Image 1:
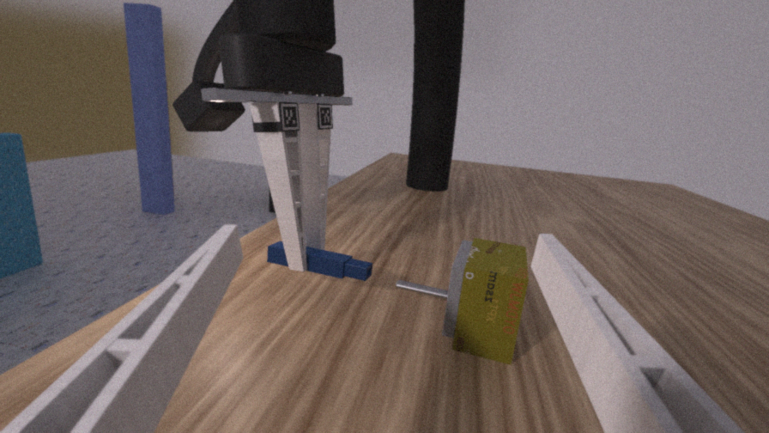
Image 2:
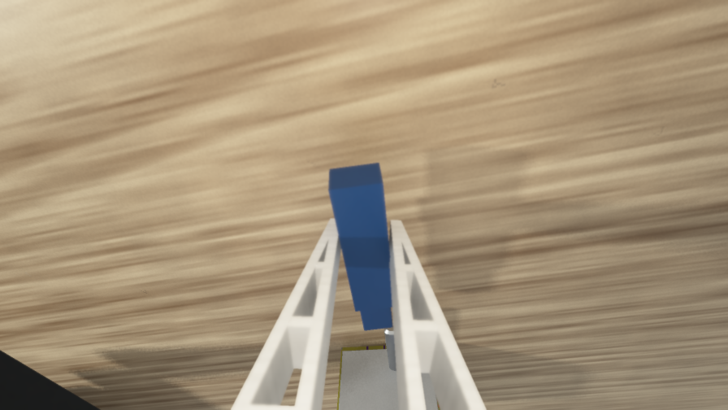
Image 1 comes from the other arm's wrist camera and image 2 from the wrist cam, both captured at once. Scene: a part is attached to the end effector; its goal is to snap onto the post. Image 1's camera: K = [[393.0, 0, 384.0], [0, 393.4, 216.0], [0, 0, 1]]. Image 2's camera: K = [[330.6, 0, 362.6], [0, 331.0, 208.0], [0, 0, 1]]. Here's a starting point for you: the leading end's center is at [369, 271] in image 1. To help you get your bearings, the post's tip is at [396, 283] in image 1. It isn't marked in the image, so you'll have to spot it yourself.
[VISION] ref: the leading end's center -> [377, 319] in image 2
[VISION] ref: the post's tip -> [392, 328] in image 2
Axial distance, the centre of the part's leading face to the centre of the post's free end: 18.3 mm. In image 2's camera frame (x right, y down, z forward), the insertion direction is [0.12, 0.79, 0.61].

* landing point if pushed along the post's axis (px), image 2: [381, 342]
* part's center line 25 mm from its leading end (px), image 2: [371, 282]
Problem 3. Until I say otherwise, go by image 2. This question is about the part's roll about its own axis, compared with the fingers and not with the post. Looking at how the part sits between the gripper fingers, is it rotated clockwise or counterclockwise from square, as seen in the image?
Counterclockwise
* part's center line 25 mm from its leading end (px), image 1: [335, 264]
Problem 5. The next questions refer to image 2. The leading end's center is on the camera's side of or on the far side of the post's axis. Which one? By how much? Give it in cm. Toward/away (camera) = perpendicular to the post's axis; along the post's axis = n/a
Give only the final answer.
0.63 cm to the camera's side
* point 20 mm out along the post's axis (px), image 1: [369, 277]
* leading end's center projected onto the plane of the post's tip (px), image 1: [395, 277]
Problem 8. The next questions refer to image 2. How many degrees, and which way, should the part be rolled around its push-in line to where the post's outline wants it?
4° clockwise.
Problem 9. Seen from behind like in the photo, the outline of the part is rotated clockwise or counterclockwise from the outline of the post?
counterclockwise
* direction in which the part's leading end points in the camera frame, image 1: [0.95, 0.17, -0.27]
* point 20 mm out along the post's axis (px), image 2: [389, 303]
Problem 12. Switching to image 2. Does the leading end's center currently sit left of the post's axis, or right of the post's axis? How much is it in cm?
0.60 cm left
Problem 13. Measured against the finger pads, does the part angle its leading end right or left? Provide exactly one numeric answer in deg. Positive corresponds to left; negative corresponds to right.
-8
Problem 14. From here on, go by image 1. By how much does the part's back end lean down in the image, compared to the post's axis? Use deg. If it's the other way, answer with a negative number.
0
